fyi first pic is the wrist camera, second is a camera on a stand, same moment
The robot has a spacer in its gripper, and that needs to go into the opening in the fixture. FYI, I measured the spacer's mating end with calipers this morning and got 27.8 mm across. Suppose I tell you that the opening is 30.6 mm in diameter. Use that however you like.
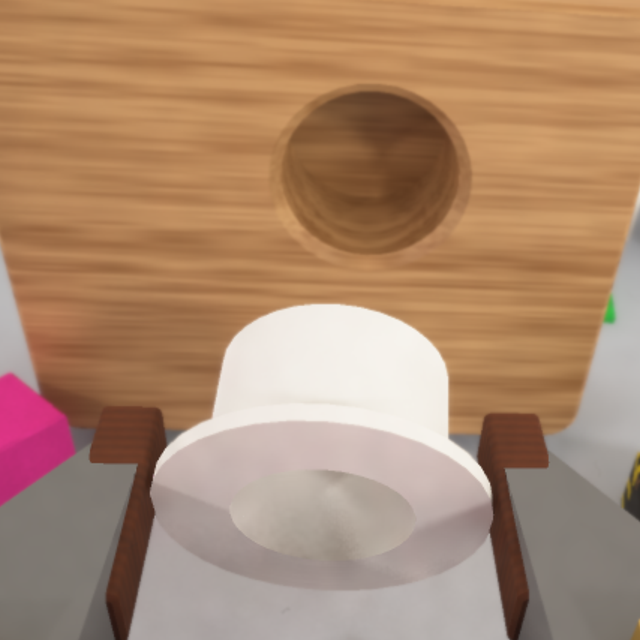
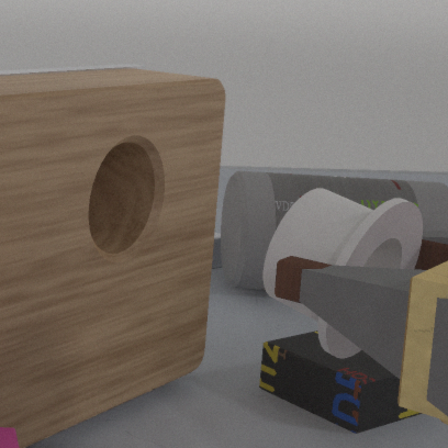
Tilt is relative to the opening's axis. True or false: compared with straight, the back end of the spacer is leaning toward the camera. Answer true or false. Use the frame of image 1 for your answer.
false
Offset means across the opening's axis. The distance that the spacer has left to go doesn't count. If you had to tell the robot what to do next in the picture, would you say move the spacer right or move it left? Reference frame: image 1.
I'd say move it right.
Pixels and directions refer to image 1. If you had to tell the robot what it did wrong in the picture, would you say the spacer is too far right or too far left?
I'd say it's too far left.
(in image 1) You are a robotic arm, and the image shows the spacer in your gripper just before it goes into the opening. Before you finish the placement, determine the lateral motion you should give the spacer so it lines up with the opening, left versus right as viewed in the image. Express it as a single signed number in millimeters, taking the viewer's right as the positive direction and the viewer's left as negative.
+5.7 mm
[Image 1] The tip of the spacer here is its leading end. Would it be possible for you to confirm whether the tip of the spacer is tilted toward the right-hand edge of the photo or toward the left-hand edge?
It is tilted toward the right-hand edge.
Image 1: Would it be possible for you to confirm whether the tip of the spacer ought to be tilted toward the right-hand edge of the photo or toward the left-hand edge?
It ought to be tilted toward the left-hand edge.
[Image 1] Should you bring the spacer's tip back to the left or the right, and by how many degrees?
The left, 4°
